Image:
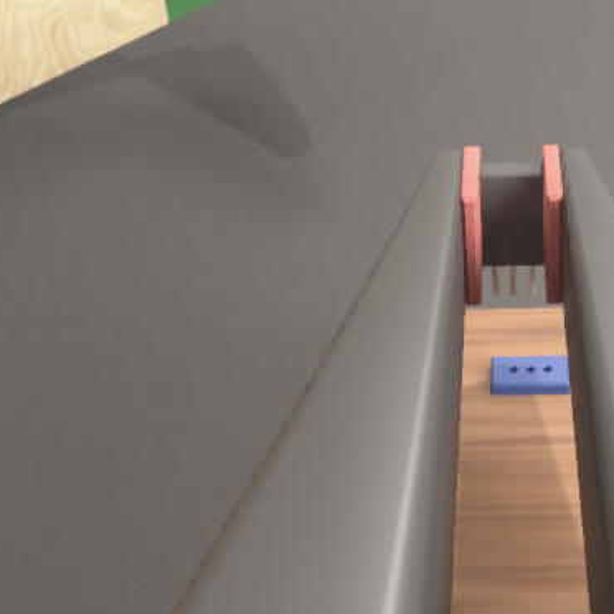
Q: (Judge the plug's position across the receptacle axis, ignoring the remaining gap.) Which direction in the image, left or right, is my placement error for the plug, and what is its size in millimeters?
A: Left, 2.2 mm
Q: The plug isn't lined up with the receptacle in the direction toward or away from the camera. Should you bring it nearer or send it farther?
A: Nearer
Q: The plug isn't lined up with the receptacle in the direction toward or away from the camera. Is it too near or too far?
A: Too far
